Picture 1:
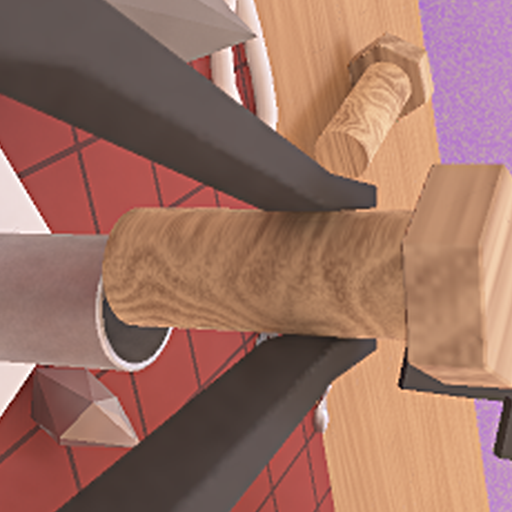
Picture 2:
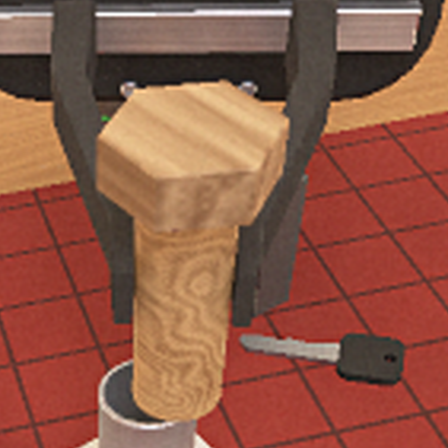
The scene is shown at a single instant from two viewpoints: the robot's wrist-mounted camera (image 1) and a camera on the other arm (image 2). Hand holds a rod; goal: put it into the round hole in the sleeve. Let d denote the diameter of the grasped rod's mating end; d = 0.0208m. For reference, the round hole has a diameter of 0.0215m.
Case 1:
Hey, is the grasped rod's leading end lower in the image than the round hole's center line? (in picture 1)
No
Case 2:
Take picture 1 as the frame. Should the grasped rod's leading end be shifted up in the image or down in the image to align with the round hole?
Down
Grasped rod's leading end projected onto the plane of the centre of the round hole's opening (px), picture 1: (138, 266)
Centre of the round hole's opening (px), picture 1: (140, 303)
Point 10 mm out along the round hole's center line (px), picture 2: (149, 359)
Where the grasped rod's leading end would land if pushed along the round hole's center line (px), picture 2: (176, 390)
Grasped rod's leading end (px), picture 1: (139, 266)
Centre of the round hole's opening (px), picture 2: (148, 391)
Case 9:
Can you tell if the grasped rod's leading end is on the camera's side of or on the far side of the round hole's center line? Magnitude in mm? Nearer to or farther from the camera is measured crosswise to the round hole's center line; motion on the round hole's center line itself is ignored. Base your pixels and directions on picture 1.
Camera's side, 1.3 mm
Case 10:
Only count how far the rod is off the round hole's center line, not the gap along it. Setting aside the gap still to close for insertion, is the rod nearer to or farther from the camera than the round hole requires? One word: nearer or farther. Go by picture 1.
nearer
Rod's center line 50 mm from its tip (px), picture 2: (188, 208)
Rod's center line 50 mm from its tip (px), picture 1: (403, 275)
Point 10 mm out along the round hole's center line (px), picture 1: (189, 305)
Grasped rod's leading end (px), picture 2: (176, 390)
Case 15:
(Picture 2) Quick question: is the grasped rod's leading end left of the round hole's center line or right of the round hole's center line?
Right
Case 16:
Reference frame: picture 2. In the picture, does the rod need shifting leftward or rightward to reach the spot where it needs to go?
It needs shifting leftward.
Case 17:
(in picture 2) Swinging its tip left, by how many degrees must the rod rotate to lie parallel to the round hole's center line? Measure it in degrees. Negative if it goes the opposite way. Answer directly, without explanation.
0.0
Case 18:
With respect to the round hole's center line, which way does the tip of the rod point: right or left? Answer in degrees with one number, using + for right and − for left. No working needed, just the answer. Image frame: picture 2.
0.0
